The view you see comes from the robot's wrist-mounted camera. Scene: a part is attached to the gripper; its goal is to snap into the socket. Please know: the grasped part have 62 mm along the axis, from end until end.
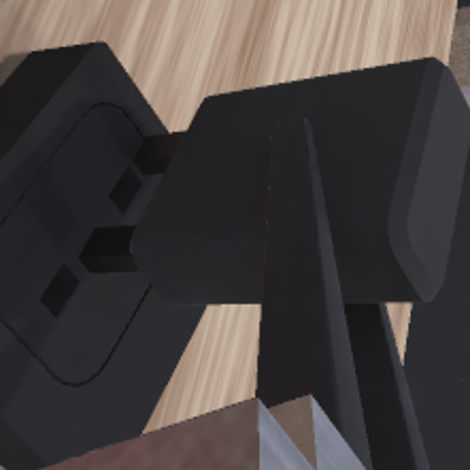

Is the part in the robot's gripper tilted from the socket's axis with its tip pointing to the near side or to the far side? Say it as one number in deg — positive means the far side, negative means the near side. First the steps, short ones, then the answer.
If it were straight, the part would be seen about 44° from end-on
It's seen about 48° from end-on
Its rear end leans 48 - 44 = 4° to the far side, so its tip points to the near side
So: -4

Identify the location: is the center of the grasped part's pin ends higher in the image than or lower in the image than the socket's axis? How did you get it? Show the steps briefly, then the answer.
Tip at x=118, y=200, socket at x=94, y=237
Gap along the axis ≈ 1.9 mm
Pushed straight in, it lands at x=111, y=200
Its miss has a component of 37.7 px toward the top of the picture
Scale that way ≈ 5.8 px/mm
Offset = 37.7 / 5.8 = 6.5 mm
So: higher

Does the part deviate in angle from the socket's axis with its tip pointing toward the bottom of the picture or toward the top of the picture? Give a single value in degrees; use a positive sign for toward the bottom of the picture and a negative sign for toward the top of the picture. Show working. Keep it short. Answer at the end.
Tip at x=118, y=200
50 mm back along its center line: x=369, y=175
If it were straight, that would be at x=360, y=205
The difference has a component of 31.0 px toward the top of the picture
At about 7.02 px/mm, that's 31.0 / 7.02 = 4.4 mm
Its rear end leans asin(4.4 / 50) = 5° that way, so its tip points toward the bottom of the picture
So: 5

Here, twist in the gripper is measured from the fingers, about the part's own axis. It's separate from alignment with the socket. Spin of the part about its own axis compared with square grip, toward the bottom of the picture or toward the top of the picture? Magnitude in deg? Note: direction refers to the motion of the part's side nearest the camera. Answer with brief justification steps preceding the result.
Across its tip, its midline runs from x=112, y=193 to x=124, y=208
Square in the fingers, that would run from x=112, y=193 to x=124, y=208
So it's rolled about 0°
So: 0°

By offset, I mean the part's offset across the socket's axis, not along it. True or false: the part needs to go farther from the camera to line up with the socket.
False

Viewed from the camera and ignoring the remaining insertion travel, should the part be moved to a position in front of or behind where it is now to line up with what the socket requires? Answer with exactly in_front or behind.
in_front
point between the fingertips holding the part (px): x=317, y=165
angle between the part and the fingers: 68°
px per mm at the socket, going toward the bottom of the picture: 5.9
